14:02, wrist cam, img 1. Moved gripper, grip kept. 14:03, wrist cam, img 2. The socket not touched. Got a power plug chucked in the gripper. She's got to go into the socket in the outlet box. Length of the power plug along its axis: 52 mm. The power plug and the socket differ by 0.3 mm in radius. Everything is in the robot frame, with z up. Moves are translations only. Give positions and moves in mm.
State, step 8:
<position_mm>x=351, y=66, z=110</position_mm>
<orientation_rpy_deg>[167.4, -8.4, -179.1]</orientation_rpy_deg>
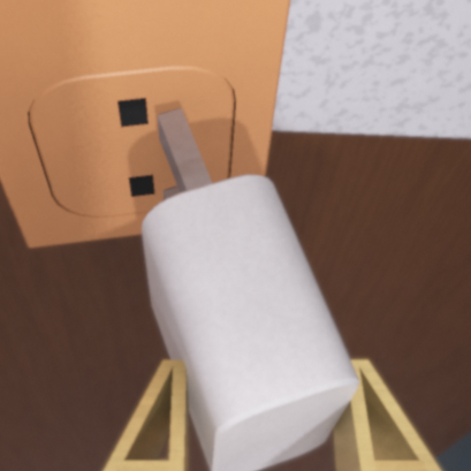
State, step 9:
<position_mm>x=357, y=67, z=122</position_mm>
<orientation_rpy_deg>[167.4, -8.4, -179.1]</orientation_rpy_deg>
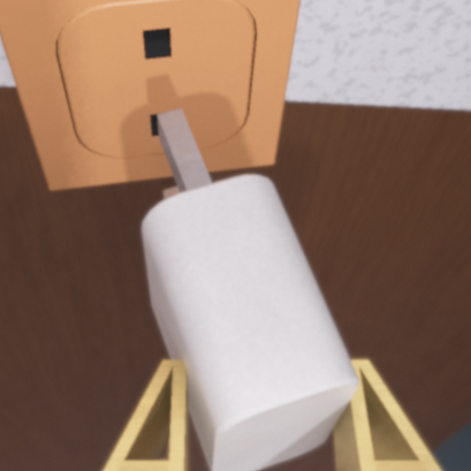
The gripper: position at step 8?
x=351, y=66, z=110

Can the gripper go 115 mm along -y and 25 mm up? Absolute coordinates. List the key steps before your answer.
Now at x=357, y=67, z=122
Move by x=0, y=-115, z=25
x: 357 + 0 = 357
y: 67 - 115 = -48
z: 122 + 25 = 147
Answer: x=357, y=-48, z=147
